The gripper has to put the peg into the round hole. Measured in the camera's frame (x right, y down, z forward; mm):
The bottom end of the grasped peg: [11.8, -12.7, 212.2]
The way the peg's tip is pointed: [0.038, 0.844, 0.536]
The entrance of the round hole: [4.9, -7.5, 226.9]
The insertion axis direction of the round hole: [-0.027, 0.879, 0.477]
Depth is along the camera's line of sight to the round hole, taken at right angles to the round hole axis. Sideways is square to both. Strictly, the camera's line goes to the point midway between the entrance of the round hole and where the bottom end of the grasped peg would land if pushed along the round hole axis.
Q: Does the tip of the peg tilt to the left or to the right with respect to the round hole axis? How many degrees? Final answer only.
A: right, 3°

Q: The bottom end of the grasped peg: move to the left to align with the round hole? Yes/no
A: yes

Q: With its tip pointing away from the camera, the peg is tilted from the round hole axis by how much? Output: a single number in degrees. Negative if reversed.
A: 4

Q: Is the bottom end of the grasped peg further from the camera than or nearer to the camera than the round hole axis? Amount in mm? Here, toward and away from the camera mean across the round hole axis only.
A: nearer, 10 mm
